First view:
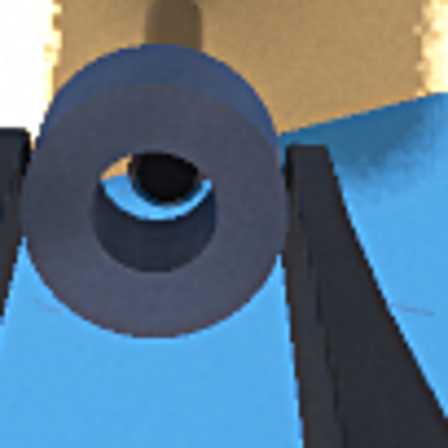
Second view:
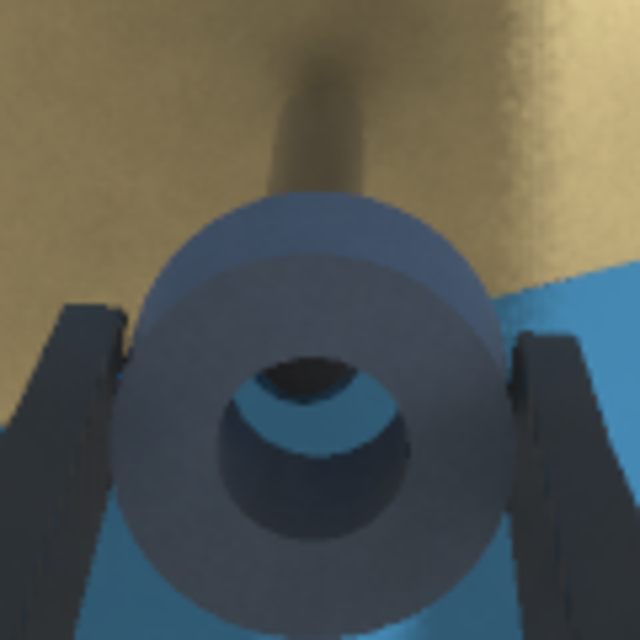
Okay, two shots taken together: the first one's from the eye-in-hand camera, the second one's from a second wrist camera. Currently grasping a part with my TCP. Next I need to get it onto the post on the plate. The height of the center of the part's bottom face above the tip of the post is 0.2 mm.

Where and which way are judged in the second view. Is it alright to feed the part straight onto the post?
Yes. It's lined up and straight, so slide it straight on.
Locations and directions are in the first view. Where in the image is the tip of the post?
(166, 173)
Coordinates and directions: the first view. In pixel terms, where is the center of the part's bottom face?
(157, 163)
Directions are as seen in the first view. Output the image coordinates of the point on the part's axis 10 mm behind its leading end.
(154, 201)
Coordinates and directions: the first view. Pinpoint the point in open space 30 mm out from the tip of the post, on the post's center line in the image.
(160, 312)
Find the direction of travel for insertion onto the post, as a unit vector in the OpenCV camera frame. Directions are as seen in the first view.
[0.00, -0.18, 0.98]
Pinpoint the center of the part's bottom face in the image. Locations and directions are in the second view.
(318, 371)
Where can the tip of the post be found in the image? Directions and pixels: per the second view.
(303, 352)
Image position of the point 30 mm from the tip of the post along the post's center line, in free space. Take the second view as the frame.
(286, 556)
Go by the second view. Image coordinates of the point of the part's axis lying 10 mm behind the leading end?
(313, 432)
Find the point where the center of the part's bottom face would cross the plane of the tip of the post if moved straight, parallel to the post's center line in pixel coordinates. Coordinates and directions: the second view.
(318, 369)
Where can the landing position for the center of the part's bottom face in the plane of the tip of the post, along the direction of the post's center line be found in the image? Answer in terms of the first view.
(157, 162)
